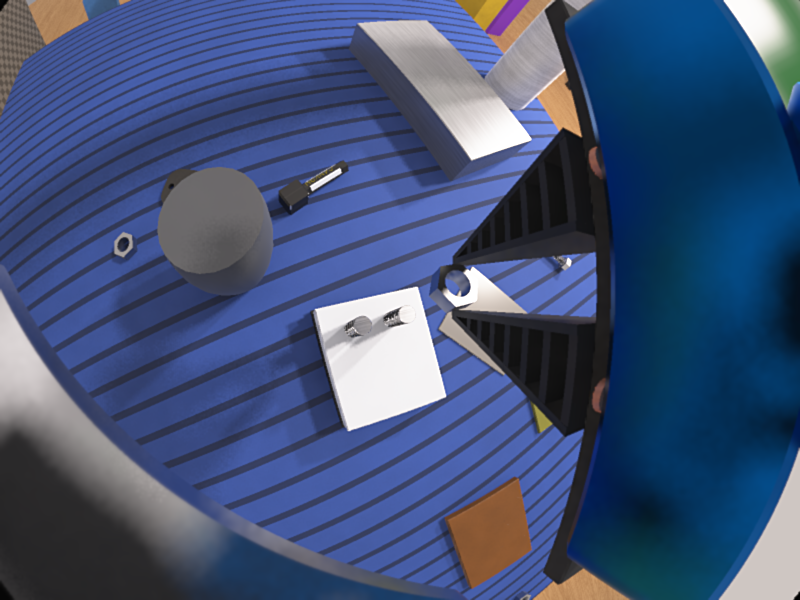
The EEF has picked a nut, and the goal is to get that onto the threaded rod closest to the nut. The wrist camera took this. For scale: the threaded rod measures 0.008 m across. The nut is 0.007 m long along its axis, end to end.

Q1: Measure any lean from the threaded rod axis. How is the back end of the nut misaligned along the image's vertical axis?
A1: Tilted up
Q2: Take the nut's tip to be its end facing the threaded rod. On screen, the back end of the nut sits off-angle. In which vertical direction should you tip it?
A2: Down
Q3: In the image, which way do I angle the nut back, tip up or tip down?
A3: Tip up
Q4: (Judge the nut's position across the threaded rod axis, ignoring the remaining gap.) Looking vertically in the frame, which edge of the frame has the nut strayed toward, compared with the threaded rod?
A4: The top edge
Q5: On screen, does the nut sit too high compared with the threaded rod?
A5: Yes
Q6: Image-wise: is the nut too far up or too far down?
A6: Too far up
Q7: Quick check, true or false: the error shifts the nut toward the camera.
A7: False
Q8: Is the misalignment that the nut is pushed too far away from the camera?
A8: Yes
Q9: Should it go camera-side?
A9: Yes.
